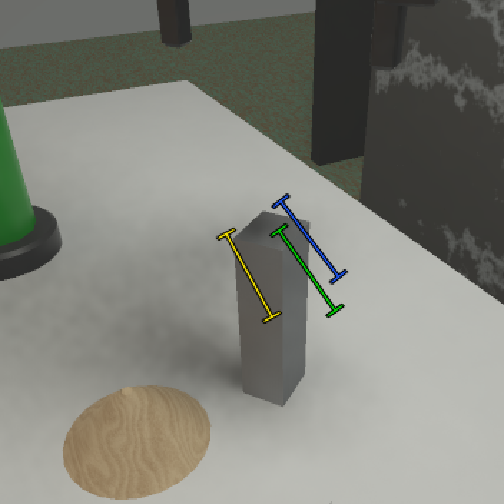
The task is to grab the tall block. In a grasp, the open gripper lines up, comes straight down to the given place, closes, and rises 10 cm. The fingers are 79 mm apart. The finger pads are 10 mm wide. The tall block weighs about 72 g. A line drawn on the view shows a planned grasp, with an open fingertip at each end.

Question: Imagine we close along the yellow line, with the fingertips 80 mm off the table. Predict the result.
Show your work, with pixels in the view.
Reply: Open fingertips: (226, 233) and (271, 316)
Way in: clear.
The fingers overlap it by 23 mm from their tips.
They only catch its edge, so the first finger pushes it aside.
Answer: A finger catches its edge, and pushes it aside.
